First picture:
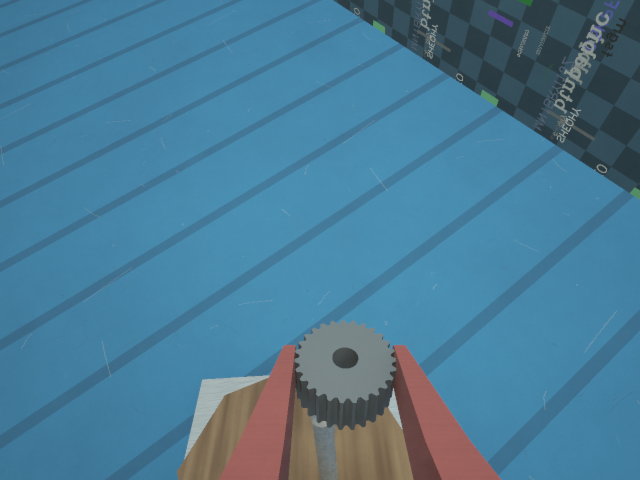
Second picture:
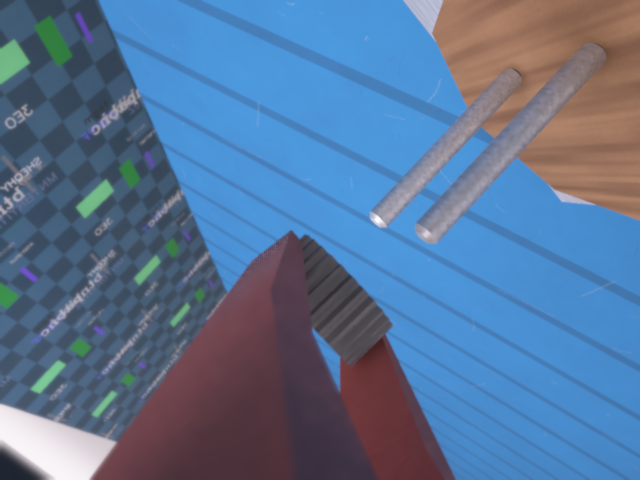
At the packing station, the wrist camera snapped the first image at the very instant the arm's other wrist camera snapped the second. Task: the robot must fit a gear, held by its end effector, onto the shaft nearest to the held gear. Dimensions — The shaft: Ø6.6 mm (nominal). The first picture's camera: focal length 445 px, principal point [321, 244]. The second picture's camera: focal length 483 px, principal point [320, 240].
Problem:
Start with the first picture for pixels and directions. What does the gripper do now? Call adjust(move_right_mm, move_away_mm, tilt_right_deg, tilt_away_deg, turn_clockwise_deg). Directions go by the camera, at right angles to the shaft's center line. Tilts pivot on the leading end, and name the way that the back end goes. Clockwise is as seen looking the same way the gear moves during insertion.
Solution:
adjust(-7.2, 3.3, -4, 1, 0)
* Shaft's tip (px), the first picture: [321, 415]
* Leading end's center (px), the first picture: [343, 385]
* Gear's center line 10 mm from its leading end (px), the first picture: [345, 362]
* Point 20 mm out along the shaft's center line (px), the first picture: [317, 374]
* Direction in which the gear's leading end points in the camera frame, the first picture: [0.00, 0.79, 0.61]
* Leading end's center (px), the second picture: [347, 279]
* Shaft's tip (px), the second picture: [422, 237]
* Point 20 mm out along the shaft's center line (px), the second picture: [361, 302]
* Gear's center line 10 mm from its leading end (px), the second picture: [313, 312]
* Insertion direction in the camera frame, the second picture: [0.69, -0.72, 0.06]
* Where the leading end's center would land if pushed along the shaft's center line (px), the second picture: [407, 216]
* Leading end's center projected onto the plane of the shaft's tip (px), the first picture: [346, 423]
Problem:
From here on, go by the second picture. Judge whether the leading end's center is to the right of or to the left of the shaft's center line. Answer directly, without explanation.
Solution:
Left
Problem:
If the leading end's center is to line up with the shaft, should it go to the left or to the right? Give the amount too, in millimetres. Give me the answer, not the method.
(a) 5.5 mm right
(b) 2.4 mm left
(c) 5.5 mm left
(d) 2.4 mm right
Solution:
a
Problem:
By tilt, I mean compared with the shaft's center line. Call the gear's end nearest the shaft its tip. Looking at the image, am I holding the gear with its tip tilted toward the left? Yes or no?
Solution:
No
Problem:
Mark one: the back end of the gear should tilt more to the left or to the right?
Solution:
right
